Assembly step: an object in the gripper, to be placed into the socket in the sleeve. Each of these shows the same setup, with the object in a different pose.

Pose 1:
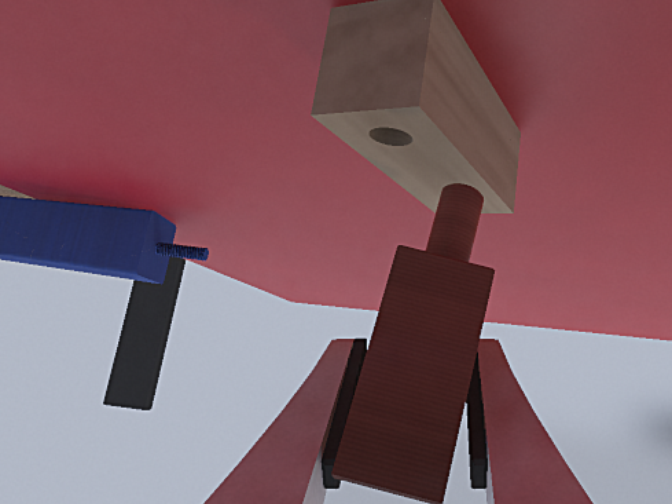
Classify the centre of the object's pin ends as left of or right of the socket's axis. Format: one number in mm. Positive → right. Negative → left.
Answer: 6.1
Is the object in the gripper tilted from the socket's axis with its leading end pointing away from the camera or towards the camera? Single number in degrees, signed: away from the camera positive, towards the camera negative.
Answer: 6
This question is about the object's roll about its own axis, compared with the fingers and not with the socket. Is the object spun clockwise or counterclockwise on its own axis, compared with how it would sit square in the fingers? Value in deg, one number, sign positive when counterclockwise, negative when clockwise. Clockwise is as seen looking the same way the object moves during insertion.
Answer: -4
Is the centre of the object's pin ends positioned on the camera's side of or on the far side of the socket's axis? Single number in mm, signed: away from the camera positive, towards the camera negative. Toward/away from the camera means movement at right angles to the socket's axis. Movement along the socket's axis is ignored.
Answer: -1.0
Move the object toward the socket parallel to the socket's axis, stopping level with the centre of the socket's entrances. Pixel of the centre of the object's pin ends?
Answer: (461, 174)
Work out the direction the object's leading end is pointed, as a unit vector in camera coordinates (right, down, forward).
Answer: [0.24, -0.91, 0.34]

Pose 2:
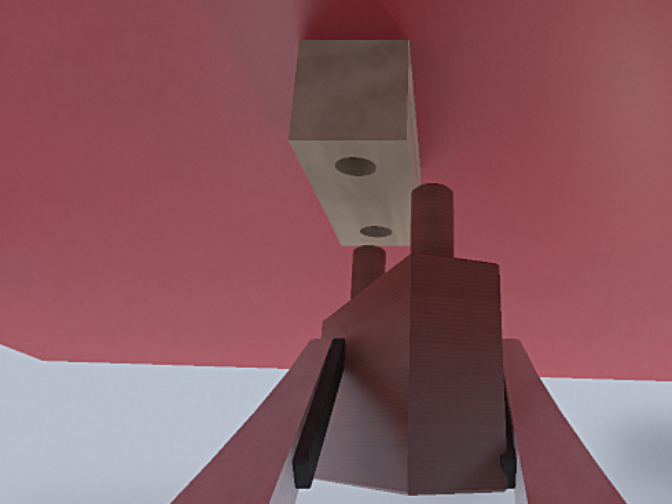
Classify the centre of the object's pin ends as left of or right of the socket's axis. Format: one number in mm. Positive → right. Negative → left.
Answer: 5.8
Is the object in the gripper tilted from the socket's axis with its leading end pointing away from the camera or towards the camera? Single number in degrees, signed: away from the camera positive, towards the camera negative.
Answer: 0
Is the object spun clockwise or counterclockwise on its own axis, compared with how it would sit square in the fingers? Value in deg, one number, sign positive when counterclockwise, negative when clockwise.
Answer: -25
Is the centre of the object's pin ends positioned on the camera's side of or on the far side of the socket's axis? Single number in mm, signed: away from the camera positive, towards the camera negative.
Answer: -8.4
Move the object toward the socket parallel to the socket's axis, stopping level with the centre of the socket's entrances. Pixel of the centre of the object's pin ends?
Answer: (398, 187)
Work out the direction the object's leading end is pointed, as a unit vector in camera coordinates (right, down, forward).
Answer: [0.00, -0.94, 0.35]

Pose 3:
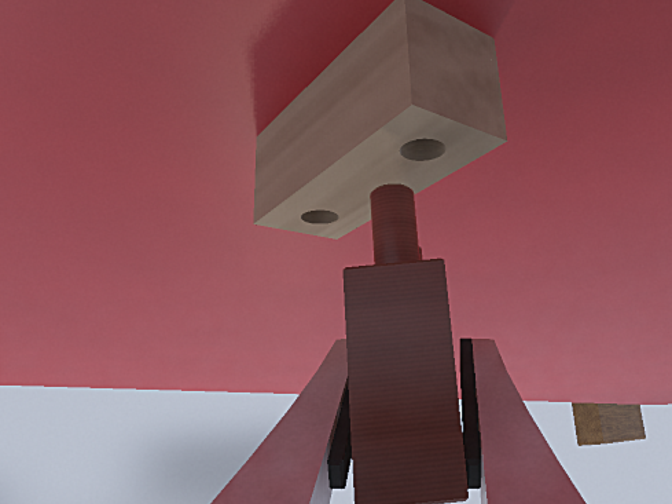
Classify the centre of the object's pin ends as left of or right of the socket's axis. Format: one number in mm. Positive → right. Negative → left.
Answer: 5.7
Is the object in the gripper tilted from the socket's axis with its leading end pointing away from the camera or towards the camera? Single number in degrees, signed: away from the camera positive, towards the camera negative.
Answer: -3
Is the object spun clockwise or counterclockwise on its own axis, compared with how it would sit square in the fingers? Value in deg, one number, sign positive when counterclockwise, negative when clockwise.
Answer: 0
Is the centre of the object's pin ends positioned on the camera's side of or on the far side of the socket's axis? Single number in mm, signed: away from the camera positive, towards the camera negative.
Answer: 4.6
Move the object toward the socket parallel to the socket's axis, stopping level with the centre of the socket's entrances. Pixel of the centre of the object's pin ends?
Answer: (397, 196)
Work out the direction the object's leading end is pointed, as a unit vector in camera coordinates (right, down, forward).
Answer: [-0.10, -0.95, 0.30]

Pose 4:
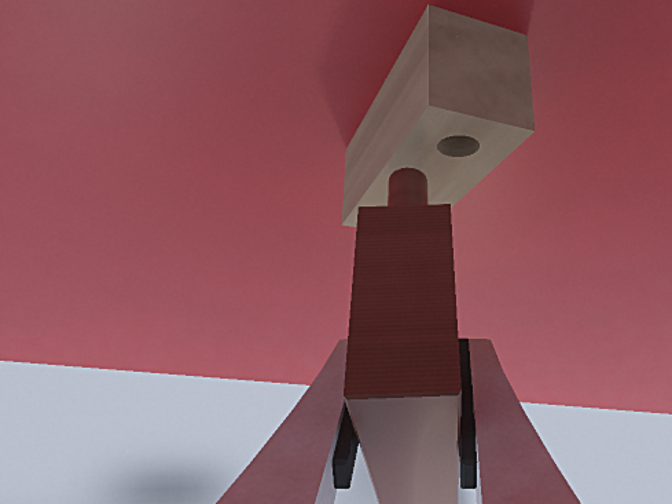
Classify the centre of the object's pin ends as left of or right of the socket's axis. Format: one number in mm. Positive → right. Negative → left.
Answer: -1.9
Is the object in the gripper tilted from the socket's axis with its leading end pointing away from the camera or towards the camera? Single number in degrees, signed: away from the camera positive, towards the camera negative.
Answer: 18
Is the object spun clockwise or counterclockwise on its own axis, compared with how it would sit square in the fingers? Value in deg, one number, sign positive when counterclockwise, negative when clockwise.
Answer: 0
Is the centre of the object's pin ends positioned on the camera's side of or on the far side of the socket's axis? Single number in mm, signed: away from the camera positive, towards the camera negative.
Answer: 4.8
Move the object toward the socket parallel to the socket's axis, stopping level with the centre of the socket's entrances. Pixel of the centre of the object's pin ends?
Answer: (413, 195)
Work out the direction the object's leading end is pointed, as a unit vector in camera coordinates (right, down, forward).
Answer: [-0.04, -0.76, 0.65]

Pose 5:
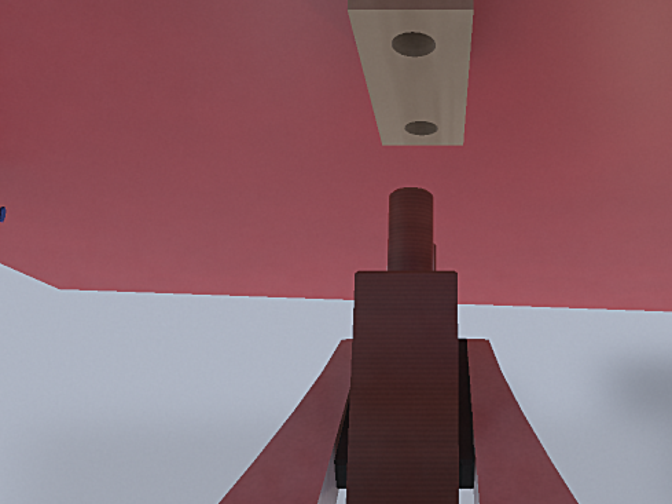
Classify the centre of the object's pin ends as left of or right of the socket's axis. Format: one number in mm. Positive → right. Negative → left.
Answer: 0.0
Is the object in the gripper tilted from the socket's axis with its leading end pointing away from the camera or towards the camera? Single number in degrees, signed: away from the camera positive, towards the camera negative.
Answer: 0
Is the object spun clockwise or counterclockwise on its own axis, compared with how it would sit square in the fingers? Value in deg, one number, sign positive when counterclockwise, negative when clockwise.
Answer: 0
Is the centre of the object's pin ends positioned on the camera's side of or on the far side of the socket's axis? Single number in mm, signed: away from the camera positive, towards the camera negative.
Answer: 0.0
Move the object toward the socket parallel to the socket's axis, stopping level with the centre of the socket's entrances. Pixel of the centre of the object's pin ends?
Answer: (417, 92)
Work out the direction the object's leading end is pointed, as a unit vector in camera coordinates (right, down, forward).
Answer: [0.00, -0.97, 0.26]

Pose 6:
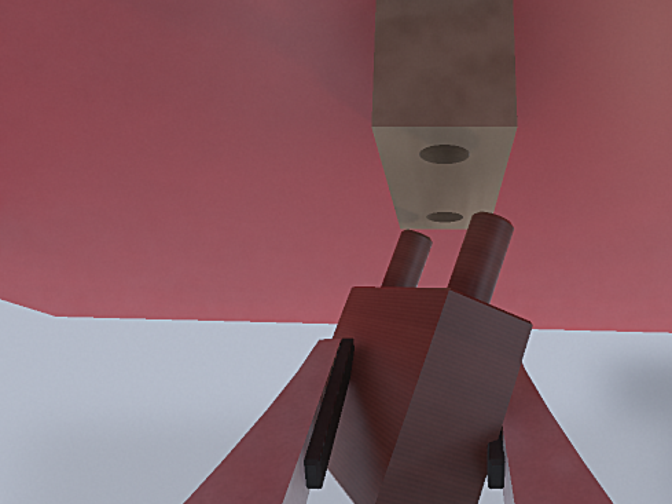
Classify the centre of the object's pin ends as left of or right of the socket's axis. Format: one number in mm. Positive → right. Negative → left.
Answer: 1.1
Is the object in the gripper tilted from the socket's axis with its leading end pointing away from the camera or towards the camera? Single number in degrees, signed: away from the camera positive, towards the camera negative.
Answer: -1
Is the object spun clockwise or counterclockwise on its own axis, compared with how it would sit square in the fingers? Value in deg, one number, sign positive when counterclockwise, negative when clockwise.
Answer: -25
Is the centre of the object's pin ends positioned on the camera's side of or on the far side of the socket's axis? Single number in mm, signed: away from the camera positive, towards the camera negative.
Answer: 6.1
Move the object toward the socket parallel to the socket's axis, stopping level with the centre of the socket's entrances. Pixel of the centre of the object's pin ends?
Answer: (450, 201)
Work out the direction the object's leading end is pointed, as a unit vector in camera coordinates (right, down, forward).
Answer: [0.33, -0.92, 0.23]

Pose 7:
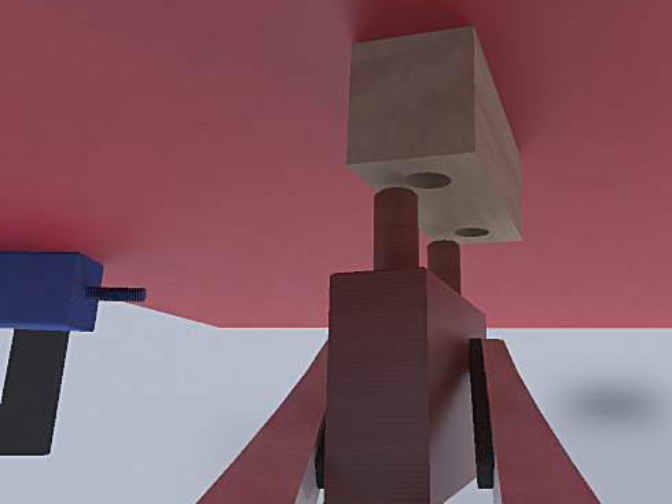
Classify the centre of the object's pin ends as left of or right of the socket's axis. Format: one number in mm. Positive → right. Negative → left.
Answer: -5.3
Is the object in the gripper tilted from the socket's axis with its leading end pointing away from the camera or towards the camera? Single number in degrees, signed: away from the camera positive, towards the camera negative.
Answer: 1
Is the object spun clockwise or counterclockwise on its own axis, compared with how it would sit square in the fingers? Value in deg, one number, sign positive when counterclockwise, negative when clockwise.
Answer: 13
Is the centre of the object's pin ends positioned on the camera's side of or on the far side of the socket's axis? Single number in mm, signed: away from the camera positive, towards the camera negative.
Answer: 1.2
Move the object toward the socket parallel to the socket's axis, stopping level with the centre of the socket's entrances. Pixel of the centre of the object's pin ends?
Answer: (423, 212)
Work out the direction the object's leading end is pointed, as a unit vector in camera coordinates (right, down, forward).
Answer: [-0.02, -0.96, 0.27]
